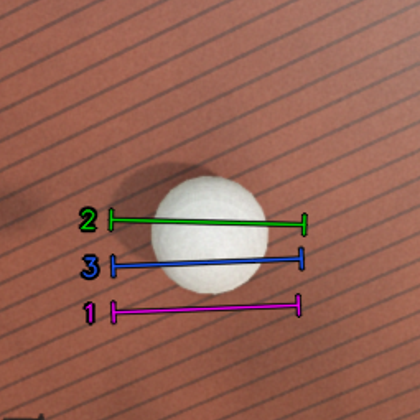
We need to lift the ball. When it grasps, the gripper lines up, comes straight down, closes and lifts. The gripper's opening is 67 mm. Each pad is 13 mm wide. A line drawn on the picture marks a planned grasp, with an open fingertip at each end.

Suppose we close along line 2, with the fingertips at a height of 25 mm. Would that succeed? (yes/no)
yes
